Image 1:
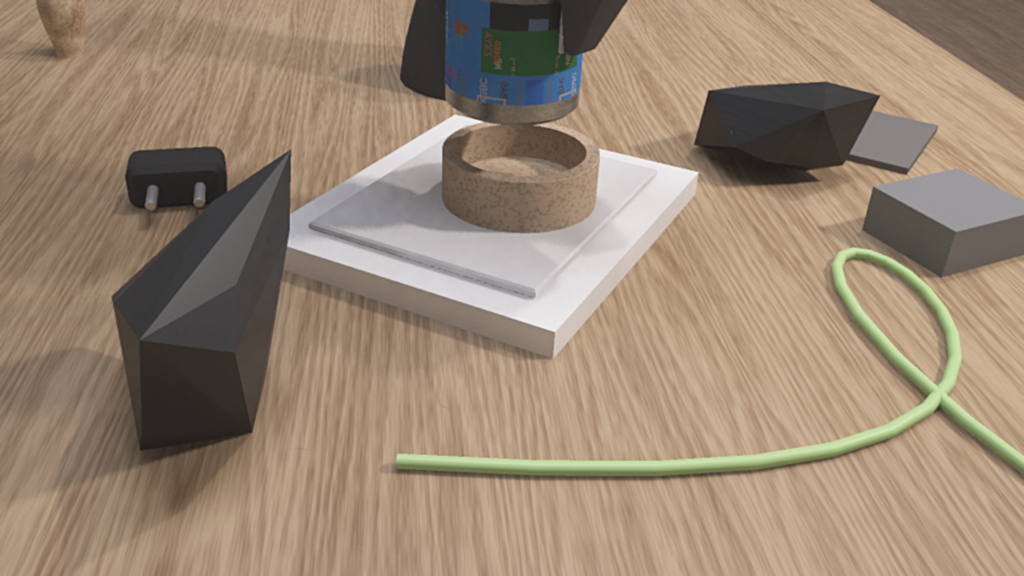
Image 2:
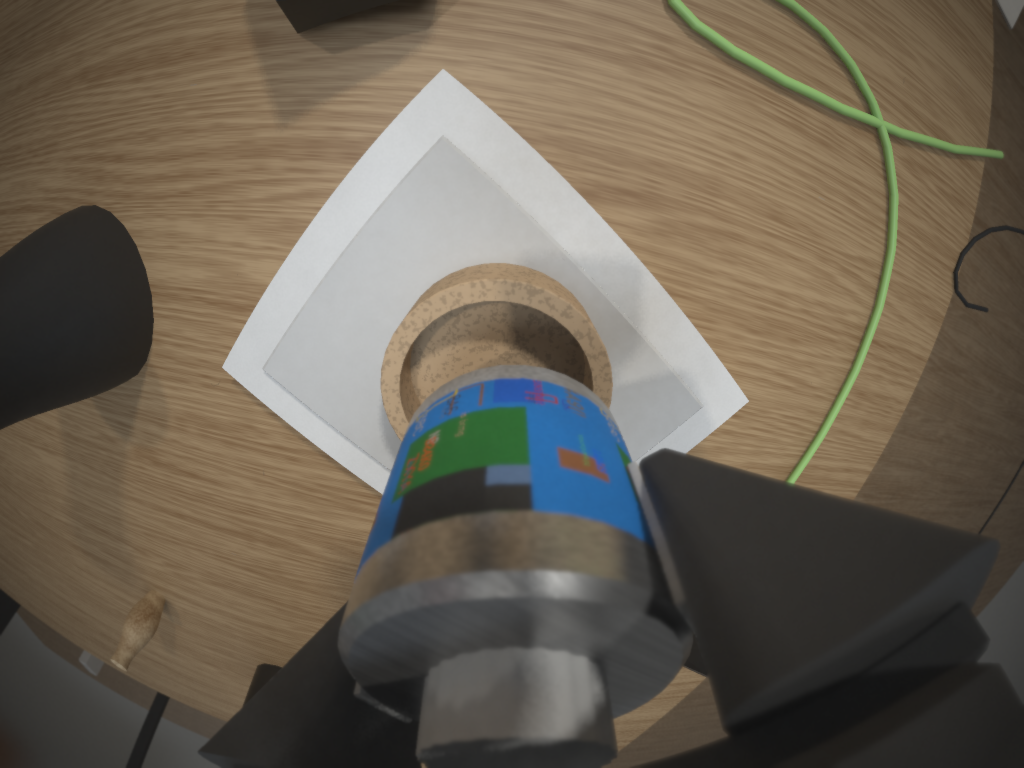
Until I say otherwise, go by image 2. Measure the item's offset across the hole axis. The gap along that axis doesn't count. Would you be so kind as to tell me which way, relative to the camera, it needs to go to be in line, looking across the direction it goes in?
Toward the camera

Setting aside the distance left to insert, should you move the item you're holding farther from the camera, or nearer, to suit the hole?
Nearer

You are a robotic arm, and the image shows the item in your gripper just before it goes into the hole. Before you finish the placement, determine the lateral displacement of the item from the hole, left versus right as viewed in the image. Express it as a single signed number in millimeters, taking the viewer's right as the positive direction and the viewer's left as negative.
+4.6 mm

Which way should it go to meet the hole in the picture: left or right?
Left
